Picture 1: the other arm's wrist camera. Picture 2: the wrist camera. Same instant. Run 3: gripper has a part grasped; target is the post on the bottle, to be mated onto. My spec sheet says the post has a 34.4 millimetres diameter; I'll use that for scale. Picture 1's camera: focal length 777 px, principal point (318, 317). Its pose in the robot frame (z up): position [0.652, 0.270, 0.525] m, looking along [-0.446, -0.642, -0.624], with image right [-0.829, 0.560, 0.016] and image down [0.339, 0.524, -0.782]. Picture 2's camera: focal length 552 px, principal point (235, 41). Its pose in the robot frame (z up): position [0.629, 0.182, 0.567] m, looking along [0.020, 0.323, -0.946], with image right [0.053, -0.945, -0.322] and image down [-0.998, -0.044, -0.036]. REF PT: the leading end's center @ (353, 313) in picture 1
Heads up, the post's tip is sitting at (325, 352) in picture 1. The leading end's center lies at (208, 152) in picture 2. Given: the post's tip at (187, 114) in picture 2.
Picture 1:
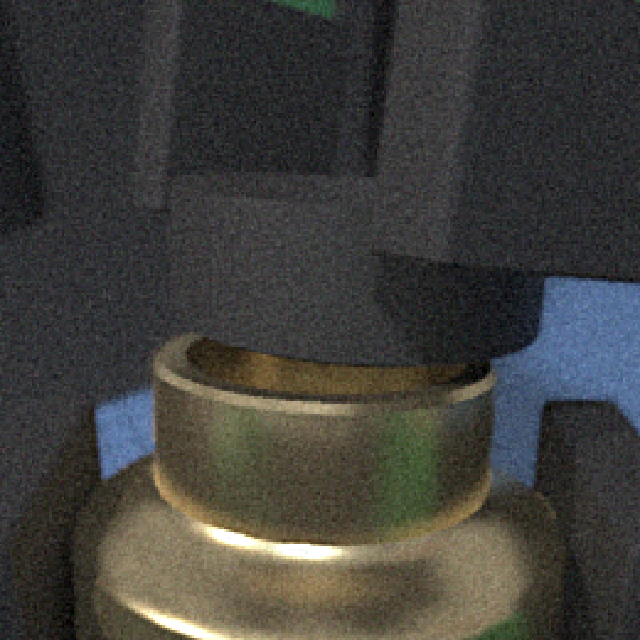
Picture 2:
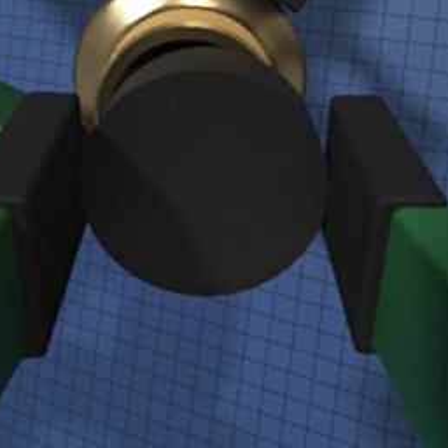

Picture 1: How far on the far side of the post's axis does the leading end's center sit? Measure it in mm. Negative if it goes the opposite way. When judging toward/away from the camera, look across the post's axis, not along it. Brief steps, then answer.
Picture 1: leading end at (353, 313), post at (325, 352)
Picture 2: leading end at (208, 152), post at (187, 114)
Let g be the gap along the axis, d the offset away from picture 1's camera, and s the offset to the right in picture 1
s ≈ 2.8 mm
In picture 1 it looks 4.4 mm out along the axis: 0.97 g + 0.25 d = 4.4
In picture 2 it looks 4.4 mm across the axis (right is positive): 0.86 d - 0.51 s = 4.4
Solving: g = 2.8 mm, d = 6.8 mm
Final answer: 6.8
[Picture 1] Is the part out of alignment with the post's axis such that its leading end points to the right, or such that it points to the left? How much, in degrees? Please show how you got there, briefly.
Leading end at (353, 313)
10 mm back along its center line: (359, 221)
If it were straight, that would be at (357, 221)
The difference has a component of 2.8 px to the right
At about 9.44 px/mm, that's 2.8 / 9.44 = 0.3 mm
Its back end leans asin(0.3 / 10) = 2° that way, so its leading end points to the left
Final answer: 2° left
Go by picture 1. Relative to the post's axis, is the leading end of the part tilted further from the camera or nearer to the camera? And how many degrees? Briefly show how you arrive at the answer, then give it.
If it were straight, the part would be seen about 79° from end-on
It's seen about 77° from end-on
Its back end leans 79 - 77 = 2° nearer to the camera, so its leading end points further from the camera
Final answer: 2° further
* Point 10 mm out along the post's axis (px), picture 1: (328, 254)
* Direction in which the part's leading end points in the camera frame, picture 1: [-0.06, 0.97, 0.24]
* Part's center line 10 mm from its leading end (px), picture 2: (205, 179)
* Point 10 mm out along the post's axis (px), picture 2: (185, 136)
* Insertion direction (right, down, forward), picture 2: [-0.04, -0.25, 0.97]
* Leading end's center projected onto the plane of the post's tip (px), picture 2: (208, 145)
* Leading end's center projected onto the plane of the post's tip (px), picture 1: (352, 338)
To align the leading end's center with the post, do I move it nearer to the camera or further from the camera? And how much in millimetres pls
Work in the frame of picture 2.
6.1 mm nearer
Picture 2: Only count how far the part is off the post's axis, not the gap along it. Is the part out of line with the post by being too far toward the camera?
No
